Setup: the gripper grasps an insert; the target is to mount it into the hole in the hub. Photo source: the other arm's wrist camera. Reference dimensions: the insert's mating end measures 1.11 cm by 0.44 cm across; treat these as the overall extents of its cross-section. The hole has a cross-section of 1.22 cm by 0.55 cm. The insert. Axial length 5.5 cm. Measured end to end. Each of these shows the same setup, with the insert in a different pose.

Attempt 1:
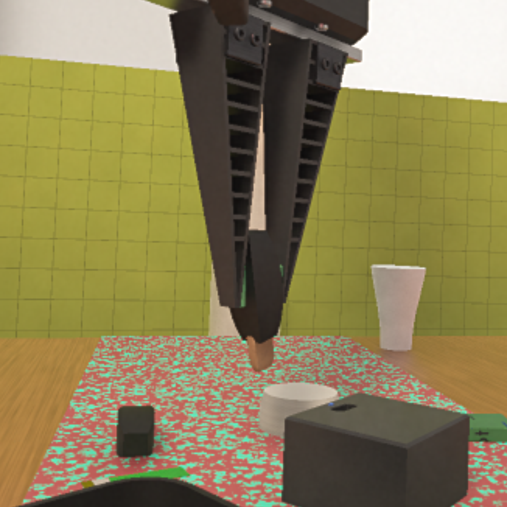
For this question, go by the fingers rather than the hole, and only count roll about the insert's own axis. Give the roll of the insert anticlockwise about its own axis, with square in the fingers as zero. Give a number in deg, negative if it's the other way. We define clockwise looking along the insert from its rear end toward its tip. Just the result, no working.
0

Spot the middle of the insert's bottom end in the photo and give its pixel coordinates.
x=263, y=368

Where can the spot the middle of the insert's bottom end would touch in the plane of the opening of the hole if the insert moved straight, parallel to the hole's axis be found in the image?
x=261, y=398

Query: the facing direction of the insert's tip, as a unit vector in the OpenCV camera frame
[0.09, 0.98, 0.16]

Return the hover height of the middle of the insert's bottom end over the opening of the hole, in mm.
12

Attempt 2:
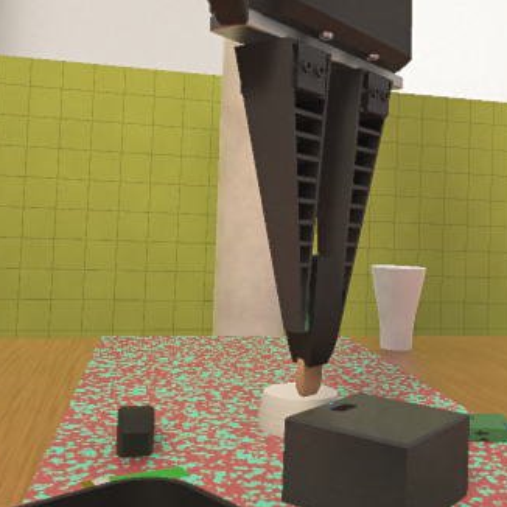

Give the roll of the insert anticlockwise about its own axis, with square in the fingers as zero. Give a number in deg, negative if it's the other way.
-9

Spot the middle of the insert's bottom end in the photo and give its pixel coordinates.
x=307, y=394

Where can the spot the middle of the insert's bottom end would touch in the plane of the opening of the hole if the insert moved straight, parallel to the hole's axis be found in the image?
x=307, y=400

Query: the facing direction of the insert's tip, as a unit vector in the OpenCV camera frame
[-0.07, 1.00, 0.03]

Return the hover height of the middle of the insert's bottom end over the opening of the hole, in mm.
2

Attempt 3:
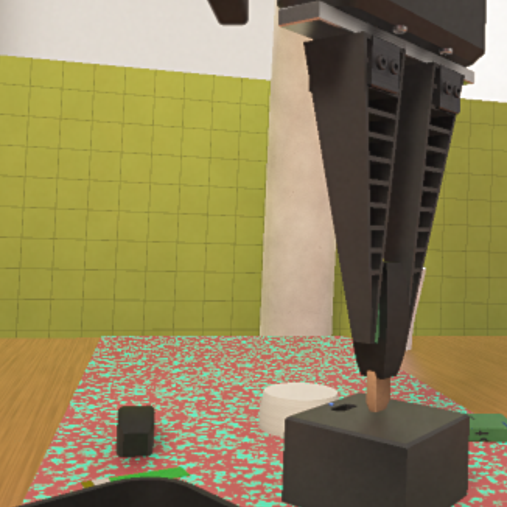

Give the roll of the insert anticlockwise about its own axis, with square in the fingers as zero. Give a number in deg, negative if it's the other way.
0

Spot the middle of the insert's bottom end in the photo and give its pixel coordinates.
x=377, y=409

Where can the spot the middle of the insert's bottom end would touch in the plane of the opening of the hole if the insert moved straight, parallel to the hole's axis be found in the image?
x=377, y=413

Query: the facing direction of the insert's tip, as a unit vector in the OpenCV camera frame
[-0.04, 1.00, -0.04]

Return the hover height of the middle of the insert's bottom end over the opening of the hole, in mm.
1

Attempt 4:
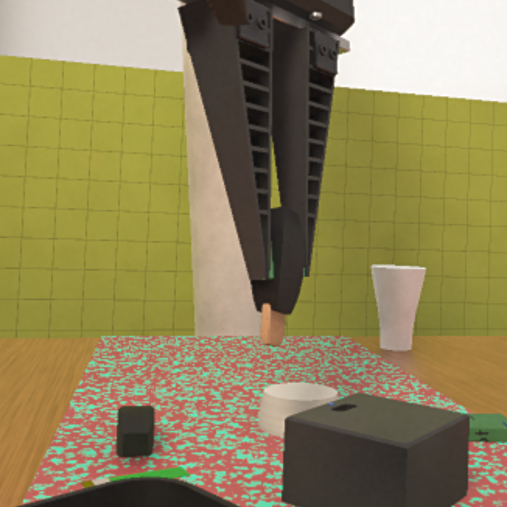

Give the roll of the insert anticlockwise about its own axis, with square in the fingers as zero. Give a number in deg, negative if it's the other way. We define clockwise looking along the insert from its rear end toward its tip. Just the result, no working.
1

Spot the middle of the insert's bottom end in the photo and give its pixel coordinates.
x=271, y=345

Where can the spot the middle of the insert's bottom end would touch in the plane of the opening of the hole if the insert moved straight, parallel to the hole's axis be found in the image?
x=269, y=403

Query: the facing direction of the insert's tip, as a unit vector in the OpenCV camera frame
[-0.05, 0.94, -0.35]

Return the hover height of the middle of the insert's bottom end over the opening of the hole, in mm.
22

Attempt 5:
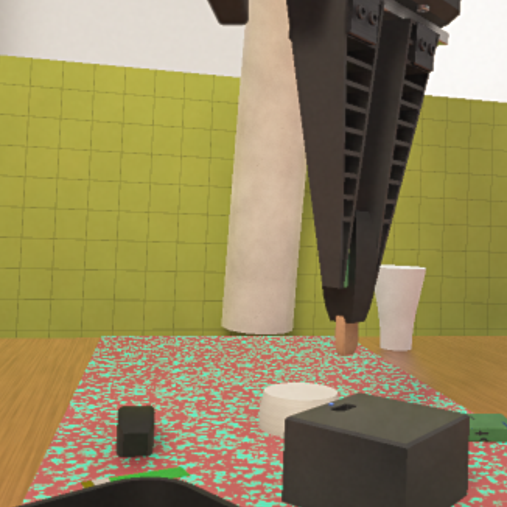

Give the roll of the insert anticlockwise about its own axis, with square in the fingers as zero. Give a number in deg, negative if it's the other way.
0

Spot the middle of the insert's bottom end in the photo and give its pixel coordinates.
x=346, y=354

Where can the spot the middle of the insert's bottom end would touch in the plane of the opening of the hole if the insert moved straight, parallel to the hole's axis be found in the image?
x=344, y=407

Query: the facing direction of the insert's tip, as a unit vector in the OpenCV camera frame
[-0.04, 1.00, -0.04]

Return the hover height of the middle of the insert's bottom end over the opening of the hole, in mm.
20

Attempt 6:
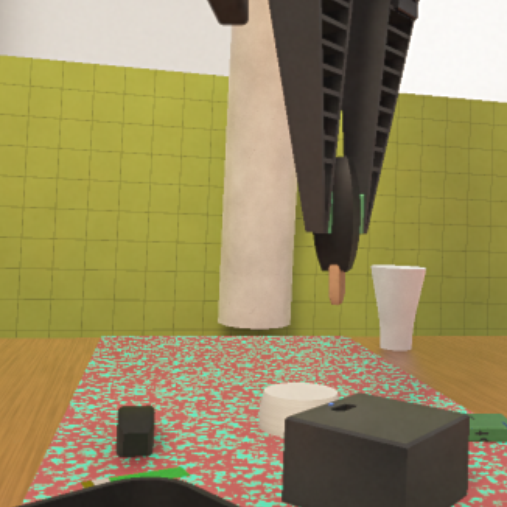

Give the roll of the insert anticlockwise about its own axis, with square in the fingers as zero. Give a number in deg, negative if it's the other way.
21

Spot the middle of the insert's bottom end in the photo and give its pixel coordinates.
x=337, y=303

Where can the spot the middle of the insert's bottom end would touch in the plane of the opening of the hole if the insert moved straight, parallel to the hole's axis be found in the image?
x=333, y=411

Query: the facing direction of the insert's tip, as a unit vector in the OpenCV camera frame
[0.00, 1.00, 0.02]

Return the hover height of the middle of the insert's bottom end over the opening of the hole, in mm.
40

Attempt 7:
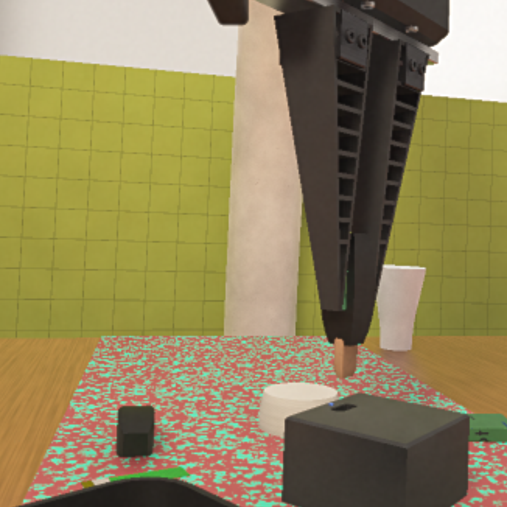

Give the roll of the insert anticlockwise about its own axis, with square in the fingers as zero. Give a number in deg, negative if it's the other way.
0

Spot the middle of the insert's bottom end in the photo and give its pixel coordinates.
x=345, y=376

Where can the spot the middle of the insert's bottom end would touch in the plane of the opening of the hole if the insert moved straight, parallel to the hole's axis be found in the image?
x=344, y=407

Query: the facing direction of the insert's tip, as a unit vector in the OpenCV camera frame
[-0.04, 1.00, -0.04]

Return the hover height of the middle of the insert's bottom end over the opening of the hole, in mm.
12
